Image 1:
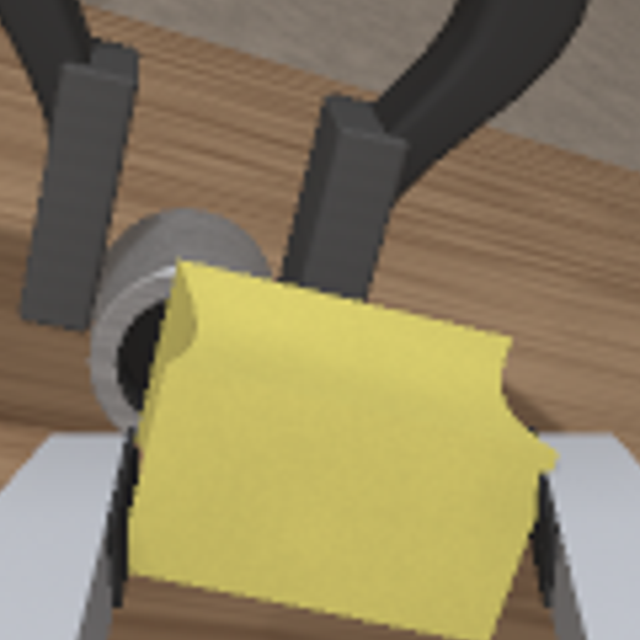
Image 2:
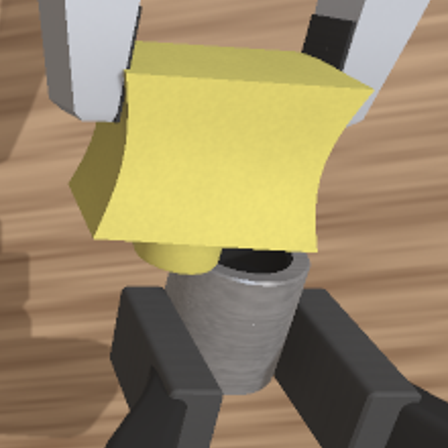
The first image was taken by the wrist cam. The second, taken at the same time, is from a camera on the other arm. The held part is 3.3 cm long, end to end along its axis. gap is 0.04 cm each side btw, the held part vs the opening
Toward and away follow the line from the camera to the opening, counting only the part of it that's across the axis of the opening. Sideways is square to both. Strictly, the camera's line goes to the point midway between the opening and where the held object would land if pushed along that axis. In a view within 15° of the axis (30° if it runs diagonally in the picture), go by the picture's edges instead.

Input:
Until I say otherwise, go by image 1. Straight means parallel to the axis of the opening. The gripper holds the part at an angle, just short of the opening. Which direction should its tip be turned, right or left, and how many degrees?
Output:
Left, 4 degrees
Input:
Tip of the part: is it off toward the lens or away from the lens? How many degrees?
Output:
Toward the lens, 2°
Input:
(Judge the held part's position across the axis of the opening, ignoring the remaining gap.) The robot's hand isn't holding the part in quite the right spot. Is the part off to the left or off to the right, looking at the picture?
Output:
It's off to the right.
